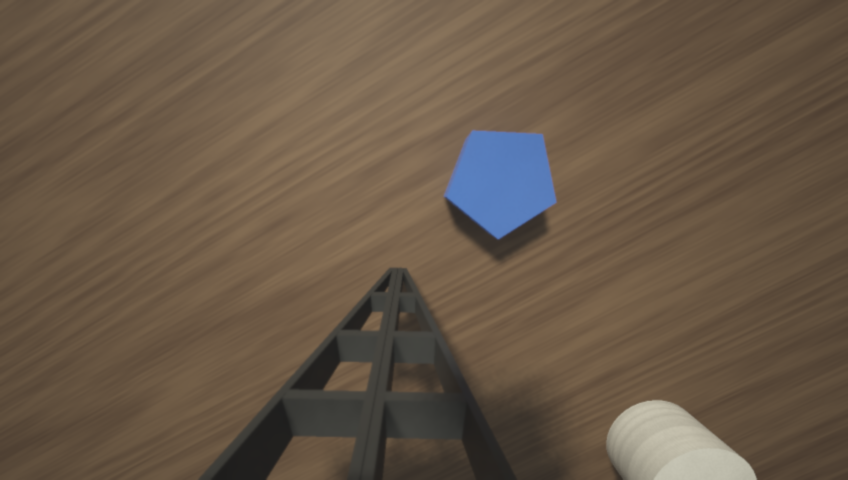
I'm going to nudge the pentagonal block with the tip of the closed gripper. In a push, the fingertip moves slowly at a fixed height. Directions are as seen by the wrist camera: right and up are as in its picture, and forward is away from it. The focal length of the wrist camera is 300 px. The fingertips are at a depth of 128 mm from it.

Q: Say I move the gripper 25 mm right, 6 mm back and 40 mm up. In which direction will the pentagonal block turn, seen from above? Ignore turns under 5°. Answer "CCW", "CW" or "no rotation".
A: CW
